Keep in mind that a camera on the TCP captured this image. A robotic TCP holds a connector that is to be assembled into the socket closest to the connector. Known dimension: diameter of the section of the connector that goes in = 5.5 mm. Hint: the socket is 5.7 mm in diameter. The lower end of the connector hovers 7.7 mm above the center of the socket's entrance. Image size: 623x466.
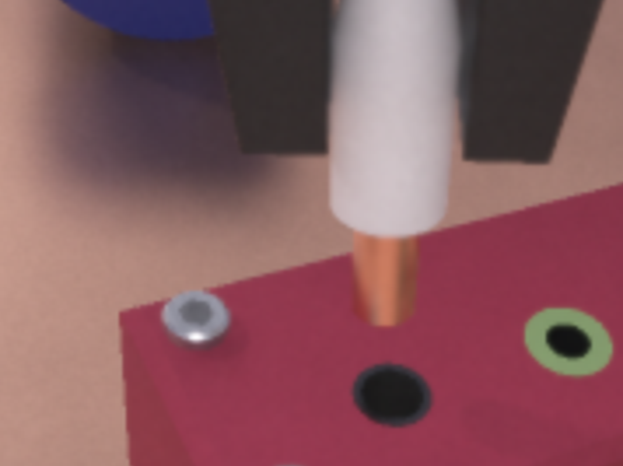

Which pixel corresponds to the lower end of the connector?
(382,313)

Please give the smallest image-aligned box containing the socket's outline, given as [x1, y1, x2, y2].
[361, 370, 423, 419]

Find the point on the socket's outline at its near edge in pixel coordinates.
(387,418)

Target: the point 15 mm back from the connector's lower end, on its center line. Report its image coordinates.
(391,157)

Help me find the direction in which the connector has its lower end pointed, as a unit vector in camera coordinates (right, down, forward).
[-0.04, 0.65, 0.76]

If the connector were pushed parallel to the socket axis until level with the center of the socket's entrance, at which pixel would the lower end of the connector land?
(371,372)

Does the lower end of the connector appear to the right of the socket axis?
No

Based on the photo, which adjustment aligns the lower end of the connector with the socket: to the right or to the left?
Right

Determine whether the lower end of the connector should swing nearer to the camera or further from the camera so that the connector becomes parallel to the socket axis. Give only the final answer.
Further

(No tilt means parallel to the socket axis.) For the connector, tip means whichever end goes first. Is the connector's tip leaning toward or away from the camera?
It's leaning toward the camera.

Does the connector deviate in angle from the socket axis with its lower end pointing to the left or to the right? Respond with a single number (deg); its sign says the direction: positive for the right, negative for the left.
7

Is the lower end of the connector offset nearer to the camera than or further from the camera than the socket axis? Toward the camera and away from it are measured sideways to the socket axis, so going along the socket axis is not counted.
Further

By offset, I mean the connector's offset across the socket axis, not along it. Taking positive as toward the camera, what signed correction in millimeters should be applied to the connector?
+2.1 mm
